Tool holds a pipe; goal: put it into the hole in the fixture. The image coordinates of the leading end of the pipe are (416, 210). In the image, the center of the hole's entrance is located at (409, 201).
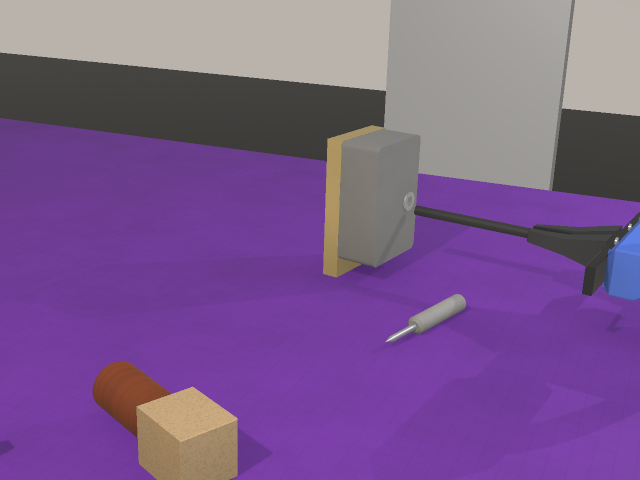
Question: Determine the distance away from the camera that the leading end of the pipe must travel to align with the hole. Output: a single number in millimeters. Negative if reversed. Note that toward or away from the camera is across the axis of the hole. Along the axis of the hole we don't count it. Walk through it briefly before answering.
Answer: Tip at (416, 210), hole at (409, 201)
Gap along the axis ≈ 4.9 mm
Pushed straight in, it lands at (410, 208)
Its miss has a component of 2.3 px farther from the camera
Scale that way ≈ 0.62 px/mm
Offset = 2.3 / 0.62 = 3.7 mm
=> -3.7
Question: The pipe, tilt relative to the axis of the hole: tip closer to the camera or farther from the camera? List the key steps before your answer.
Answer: Tip at (416, 210)
50 mm back along its center line: (481, 223)
If it were straight, that would be at (479, 224)
The difference has a component of 1.2 px farther from the camera
At about 0.54 px/mm, that's 1.2 / 0.54 = 2.2 mm
Its rear end leans asin(2.2 / 50) = 3° that way, so its tip points closer to the camera
=> closer
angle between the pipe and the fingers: 0°
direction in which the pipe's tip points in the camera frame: [-0.85, -0.20, 0.49]
